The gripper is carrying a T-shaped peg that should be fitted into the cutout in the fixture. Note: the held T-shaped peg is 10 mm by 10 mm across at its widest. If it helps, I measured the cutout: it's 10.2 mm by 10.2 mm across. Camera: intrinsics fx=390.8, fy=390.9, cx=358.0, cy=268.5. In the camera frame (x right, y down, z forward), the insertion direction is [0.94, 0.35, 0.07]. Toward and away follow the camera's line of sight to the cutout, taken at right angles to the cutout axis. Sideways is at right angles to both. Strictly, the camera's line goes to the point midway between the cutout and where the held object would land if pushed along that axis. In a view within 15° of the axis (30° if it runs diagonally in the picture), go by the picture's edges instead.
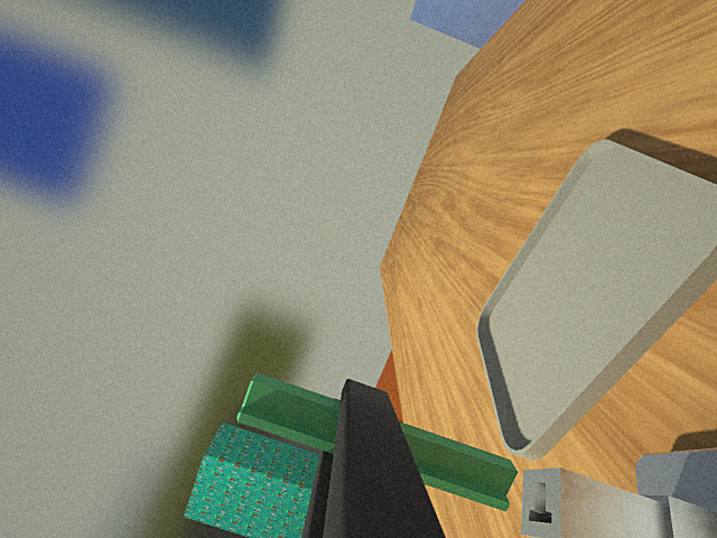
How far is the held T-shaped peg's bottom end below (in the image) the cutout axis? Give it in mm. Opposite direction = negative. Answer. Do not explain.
-2.1
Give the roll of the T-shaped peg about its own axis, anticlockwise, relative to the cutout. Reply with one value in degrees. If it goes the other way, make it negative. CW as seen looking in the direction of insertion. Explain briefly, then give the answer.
Across its tip, its midline runs from (501, 495) to (515, 468)
Matched to the cutout, that would run from (507, 500) to (509, 464)
So it's rolled about 41° clockwise
=> -41
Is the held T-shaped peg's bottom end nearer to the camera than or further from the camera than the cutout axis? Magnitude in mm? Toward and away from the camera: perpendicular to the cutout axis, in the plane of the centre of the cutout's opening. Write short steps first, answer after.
Tip at (508, 482), cutout at (540, 501)
Gap along the axis ≈ 16.3 mm
Pushed straight in, it lands at (563, 500)
Its miss has a component of 23.7 px nearer to the camera
Scale that way ≈ 2.44 px/mm
Offset = 23.7 / 2.44 = 9.7 mm
=> 9.7 mm nearer
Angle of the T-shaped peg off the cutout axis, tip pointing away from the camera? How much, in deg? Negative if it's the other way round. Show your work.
If it were straight, the T-shaped peg would be seen about 59° from end-on
It's seen about 59° from end-on
Its tail end leans 59 - 59 = 0°
=> 0
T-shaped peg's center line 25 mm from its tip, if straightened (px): (421, 452)
